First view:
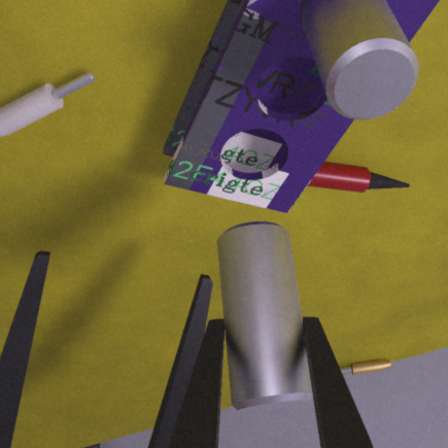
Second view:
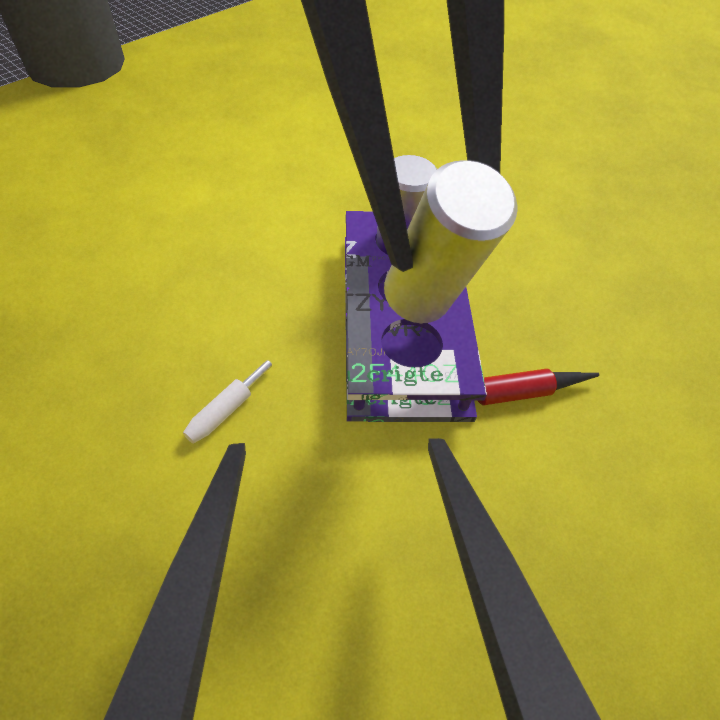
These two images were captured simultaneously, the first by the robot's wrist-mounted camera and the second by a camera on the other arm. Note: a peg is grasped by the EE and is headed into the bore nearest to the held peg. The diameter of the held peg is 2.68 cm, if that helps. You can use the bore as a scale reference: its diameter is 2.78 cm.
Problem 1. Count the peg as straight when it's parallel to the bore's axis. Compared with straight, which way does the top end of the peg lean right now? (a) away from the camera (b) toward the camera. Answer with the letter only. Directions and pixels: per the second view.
b
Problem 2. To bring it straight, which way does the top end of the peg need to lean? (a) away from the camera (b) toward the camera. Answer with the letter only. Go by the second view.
a
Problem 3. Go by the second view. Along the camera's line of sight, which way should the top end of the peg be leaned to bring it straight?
Away from the camera
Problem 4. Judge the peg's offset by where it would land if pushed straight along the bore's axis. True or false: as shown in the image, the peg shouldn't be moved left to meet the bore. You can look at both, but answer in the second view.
True
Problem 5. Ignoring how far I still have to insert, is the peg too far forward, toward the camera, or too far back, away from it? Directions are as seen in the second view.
It's too far forward.
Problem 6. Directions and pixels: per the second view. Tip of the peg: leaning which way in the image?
Left
